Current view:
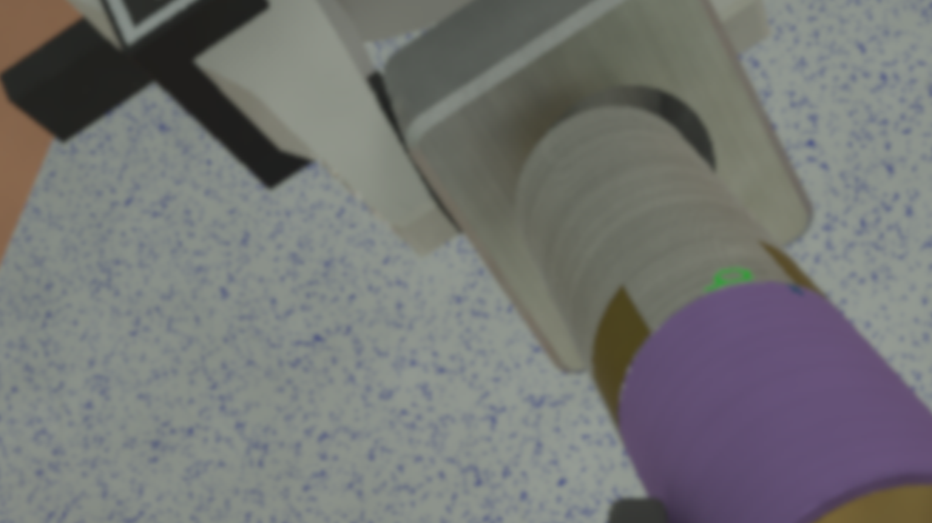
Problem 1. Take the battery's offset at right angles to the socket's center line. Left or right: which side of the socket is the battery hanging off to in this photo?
left
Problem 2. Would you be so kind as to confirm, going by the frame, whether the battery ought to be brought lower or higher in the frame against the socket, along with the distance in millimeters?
Lower, 2 mm
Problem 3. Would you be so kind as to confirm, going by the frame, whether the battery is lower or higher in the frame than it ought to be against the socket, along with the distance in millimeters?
Higher, 2 mm
